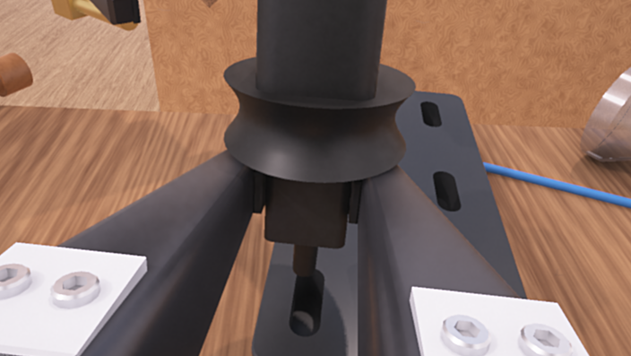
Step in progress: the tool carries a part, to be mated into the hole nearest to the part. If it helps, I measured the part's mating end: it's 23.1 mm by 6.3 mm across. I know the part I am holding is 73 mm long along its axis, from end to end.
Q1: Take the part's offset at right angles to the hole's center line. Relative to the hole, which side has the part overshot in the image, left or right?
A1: Left

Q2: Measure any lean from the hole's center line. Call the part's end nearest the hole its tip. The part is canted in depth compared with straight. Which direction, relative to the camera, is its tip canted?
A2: Toward the camera

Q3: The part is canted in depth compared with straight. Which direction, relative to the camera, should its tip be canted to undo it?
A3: Away from the camera

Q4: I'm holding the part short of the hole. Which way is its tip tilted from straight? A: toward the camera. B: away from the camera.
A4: A
